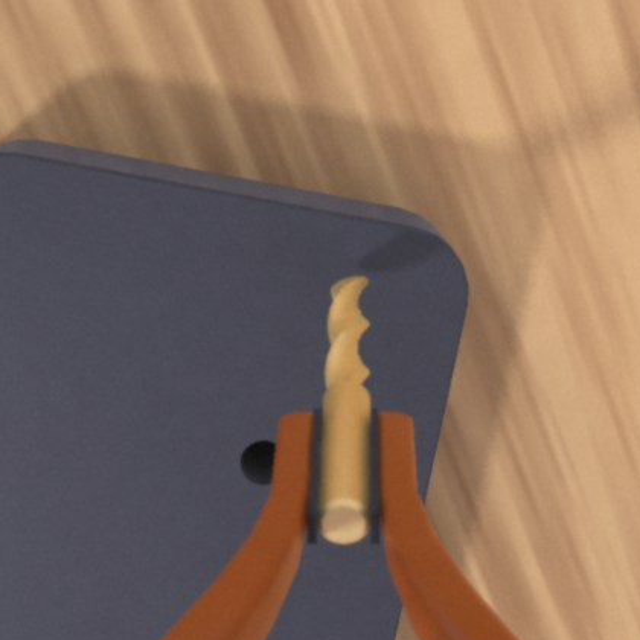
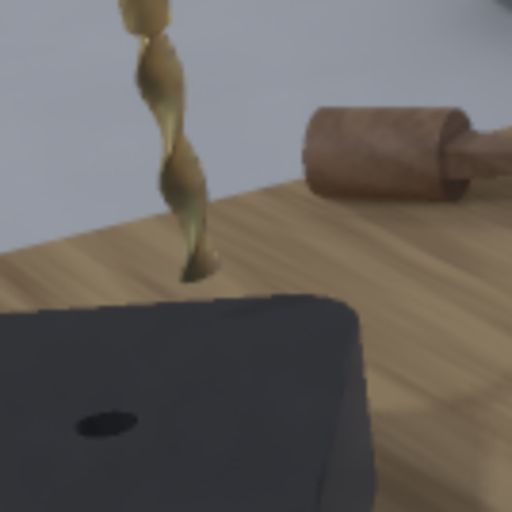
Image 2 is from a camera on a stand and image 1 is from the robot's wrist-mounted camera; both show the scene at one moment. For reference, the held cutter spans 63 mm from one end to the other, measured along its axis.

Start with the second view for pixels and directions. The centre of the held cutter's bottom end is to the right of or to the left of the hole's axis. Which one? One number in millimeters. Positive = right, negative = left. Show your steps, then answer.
Leading end at (201, 274), hole at (106, 424)
Gap along the axis ≈ 6.5 mm
Pushed straight in, it lands at (207, 323)
Its miss has a component of 113.2 px right
Scale that way ≈ 8.42 px/mm
Offset = 113.2 / 8.42 = 13.4 mm
Final answer: 13.4
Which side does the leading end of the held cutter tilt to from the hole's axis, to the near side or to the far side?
far side
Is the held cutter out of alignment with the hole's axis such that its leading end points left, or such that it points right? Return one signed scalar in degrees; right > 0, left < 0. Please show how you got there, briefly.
Leading end at (201, 274)
30 mm back along its center line: (156, 62)
If it were straight, that would be at (172, 40)
The difference has a component of 19.3 px left
At about 8.35 px/mm, that's 19.3 / 8.35 = 2.3 mm
Its back end leans asin(2.3 / 30) = 4° that way, so its leading end points right
Final answer: 4
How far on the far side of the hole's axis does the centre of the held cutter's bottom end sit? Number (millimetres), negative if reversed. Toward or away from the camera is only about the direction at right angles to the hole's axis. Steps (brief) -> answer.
The second view: leading end at (201, 274), hole at (106, 424)
The first view: leading end at (349, 286), hole at (263, 462)
Let g be the gap along the axis, d the offset away from the second view's camera, and s the offset to the right in the second view
s ≈ 13.5 mm
In the second view it looks 16.6 mm out along the axis: 0.93 g + 0.37 d - 0.01 s = 16.6
In the first view it looks -25.6 mm out along the axis: 0.3 g - 0.95 d - 0.01 s = -25.6
Solving: g = 6.5 mm, d = 28.9 mm
Final answer: 28.9
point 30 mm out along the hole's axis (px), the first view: (265, 529)
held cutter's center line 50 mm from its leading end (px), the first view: (345, 461)
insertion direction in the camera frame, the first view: [-0.08, -0.27, 0.96]
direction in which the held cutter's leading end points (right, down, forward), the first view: [0.00, -0.48, 0.88]
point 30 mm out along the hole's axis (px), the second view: (71, 170)
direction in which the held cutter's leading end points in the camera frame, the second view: [0.17, 0.87, 0.46]
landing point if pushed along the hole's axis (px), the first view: (346, 278)
